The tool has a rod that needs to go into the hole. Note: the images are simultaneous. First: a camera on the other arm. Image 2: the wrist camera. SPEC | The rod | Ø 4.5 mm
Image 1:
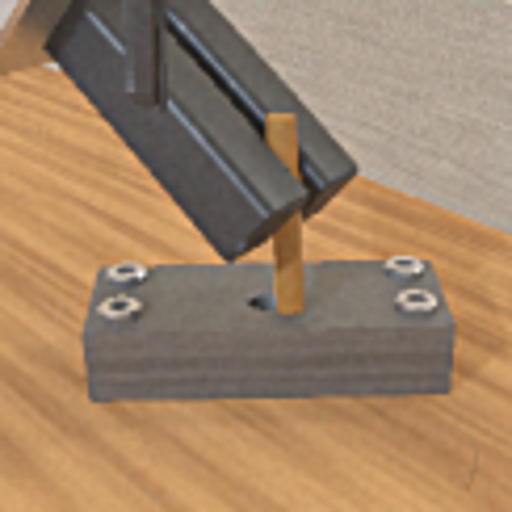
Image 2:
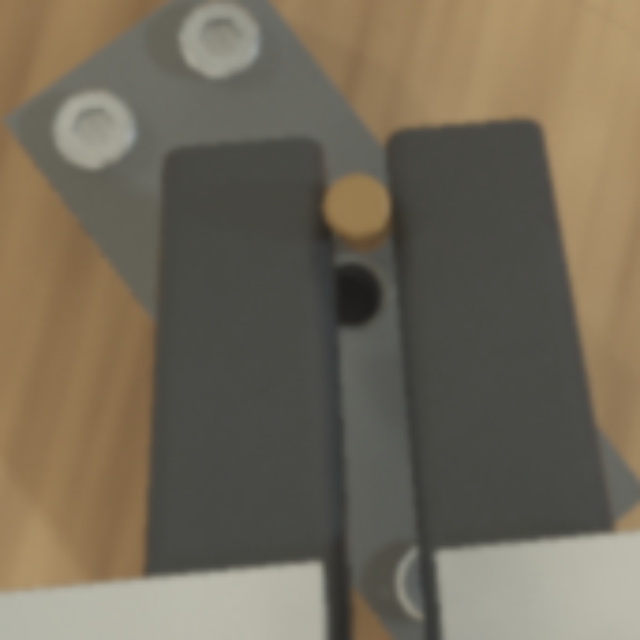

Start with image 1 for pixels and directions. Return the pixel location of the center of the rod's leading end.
[291, 310]
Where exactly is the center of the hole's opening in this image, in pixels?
[265, 300]
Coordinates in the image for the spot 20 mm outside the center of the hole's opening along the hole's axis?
[263, 182]
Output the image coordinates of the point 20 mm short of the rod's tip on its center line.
[284, 185]
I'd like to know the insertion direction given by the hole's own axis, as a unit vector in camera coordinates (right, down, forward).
[0.06, 0.84, 0.53]
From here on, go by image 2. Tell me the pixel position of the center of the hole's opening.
[350, 294]
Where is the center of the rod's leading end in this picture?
[364, 225]
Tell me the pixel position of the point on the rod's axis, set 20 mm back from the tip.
[359, 214]
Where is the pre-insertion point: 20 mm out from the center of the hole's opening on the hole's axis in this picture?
[360, 266]
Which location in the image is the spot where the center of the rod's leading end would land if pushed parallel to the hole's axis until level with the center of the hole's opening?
[363, 226]
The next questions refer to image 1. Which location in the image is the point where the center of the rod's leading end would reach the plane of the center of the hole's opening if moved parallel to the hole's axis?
[291, 312]
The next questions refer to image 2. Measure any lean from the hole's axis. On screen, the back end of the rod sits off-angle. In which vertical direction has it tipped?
Down
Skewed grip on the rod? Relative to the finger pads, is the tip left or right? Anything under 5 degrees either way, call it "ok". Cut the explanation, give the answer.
ok
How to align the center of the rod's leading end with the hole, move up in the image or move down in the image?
down
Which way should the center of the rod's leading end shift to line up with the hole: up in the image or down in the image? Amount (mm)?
down, 6 mm
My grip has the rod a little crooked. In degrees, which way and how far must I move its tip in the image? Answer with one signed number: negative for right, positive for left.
3°
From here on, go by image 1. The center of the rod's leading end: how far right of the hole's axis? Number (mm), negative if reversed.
4
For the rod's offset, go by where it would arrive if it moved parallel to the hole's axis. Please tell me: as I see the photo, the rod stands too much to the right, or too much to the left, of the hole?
Too much to the right
